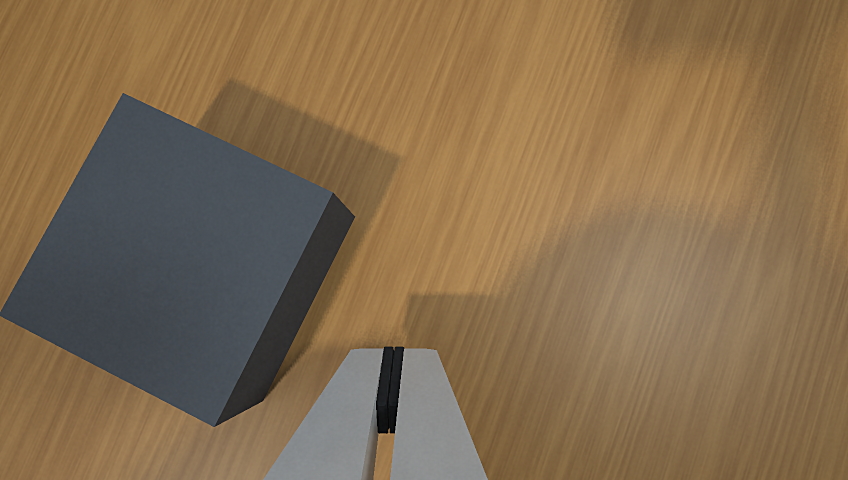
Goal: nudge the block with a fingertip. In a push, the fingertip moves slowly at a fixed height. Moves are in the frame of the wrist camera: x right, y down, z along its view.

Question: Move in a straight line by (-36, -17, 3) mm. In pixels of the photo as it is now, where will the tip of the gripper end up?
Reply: (245, 286)

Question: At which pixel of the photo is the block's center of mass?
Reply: (198, 259)

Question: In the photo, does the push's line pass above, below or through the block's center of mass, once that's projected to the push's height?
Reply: Through it

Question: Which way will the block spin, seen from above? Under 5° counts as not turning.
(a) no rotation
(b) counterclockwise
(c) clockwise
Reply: a
